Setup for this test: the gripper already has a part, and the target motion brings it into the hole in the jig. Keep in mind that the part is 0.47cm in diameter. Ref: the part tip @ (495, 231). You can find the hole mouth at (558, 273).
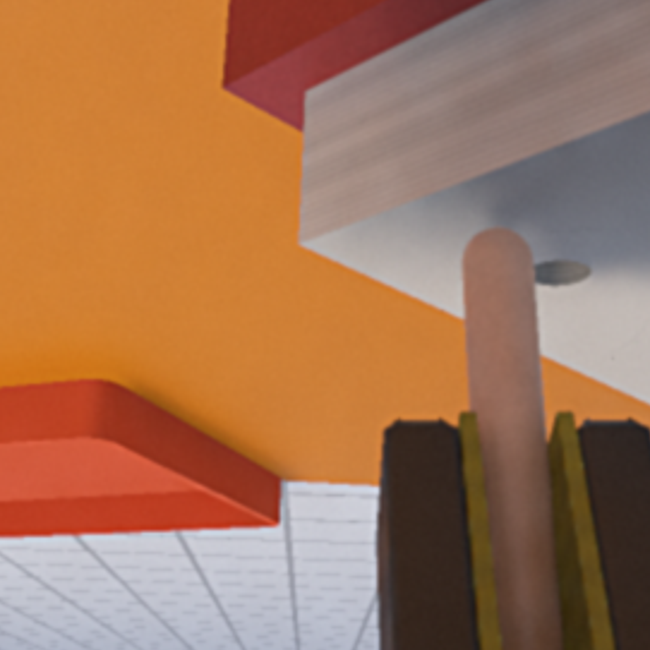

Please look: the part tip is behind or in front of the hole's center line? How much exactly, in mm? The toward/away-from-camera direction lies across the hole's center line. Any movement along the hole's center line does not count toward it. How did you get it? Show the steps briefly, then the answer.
Tip at (495, 231), hole at (558, 273)
Gap along the axis ≈ 1.4 mm
Pushed straight in, it lands at (494, 211)
Its miss has a component of 64.3 px toward the viewer
Scale that way ≈ 5.88 px/mm
Offset = 64.3 / 5.88 = 10.9 mm
Final answer: in front, 10.9 mm

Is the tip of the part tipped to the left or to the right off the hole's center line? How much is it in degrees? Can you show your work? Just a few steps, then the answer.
Tip at (495, 231)
20 mm back along its center line: (514, 534)
If it were straight, that would be at (503, 533)
The difference has a component of 10.7 px to the right
At about 16.94 px/mm, that's 10.7 / 16.94 = 0.6 mm
Its tail end leans asin(0.6 / 20) = 2° that way, so its tip points to the left
Final answer: left, 2 deg

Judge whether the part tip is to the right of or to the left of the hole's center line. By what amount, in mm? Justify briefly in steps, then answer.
Tip at (495, 231), hole at (558, 273)
Gap along the axis ≈ 1.4 mm
Pushed straight in, it lands at (494, 211)
Its miss has a component of 60.5 px to the left
Scale that way ≈ 14.32 px/mm
Offset = 60.5 / 14.32 = 4.2 mm
Final answer: left, 4.2 mm
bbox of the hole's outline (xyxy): [525, 260, 591, 286]
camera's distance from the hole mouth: 8.8 cm
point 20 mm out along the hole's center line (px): (571, 543)
